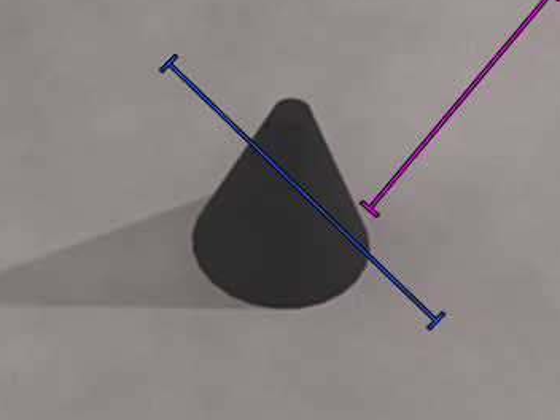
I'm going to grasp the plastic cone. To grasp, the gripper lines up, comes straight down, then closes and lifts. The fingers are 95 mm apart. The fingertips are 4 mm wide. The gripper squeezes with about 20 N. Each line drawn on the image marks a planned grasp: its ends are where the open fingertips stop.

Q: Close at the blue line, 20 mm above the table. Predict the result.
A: It's held firmly, and lifts cleanly.
